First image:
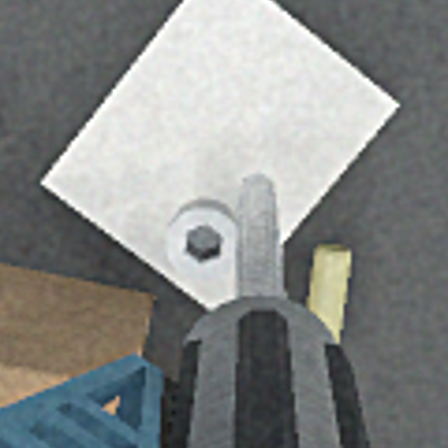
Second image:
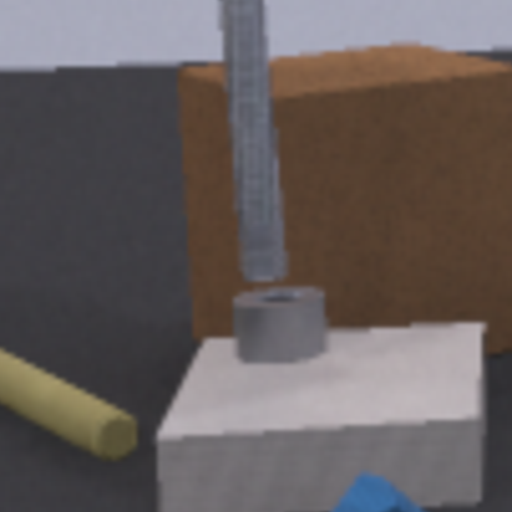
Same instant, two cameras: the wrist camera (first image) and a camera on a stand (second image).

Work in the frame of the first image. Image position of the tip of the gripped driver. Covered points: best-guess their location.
(257, 188)
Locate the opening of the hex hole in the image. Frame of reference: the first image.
(203, 244)
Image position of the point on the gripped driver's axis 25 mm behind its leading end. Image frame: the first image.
(257, 224)
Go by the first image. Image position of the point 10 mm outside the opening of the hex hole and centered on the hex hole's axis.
(201, 257)
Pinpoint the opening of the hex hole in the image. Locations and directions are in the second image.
(278, 297)
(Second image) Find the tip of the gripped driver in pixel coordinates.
(265, 279)
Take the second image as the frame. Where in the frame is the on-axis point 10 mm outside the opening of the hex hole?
(275, 243)
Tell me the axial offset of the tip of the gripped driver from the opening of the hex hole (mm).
8 mm
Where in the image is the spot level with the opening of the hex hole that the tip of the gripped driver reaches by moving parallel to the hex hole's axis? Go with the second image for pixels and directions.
(267, 321)
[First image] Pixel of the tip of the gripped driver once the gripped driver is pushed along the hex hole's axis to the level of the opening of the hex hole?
(256, 181)
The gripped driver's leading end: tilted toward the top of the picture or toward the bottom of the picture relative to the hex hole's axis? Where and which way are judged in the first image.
Up
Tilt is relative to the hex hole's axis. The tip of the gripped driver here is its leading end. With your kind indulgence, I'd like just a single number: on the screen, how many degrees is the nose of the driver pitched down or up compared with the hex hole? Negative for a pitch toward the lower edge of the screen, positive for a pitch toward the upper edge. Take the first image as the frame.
+3.7°
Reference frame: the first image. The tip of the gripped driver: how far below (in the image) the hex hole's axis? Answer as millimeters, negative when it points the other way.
-15
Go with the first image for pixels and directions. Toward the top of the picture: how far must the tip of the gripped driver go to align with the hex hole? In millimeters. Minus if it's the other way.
-15
